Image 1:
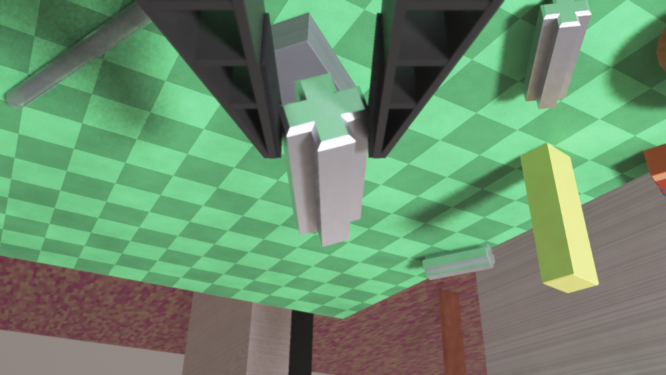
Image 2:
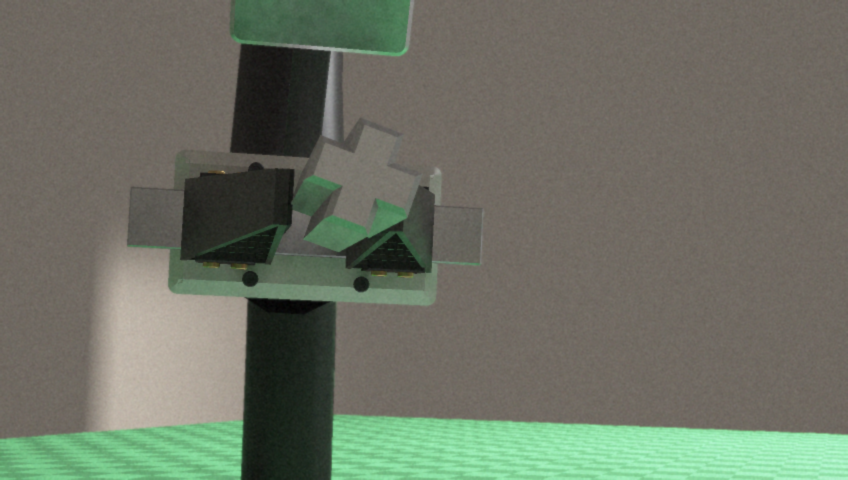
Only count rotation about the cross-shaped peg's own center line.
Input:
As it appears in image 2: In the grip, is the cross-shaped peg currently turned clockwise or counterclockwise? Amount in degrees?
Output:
17 degrees clockwise
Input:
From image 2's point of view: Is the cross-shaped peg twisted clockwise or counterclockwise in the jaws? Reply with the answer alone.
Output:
Clockwise
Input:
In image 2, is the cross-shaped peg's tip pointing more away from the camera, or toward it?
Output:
Toward
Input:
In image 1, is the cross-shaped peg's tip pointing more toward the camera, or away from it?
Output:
Away
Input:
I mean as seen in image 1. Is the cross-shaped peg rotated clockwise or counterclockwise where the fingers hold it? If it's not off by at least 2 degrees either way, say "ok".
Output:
Counterclockwise
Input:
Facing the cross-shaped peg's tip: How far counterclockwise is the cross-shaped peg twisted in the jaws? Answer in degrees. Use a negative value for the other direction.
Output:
-17
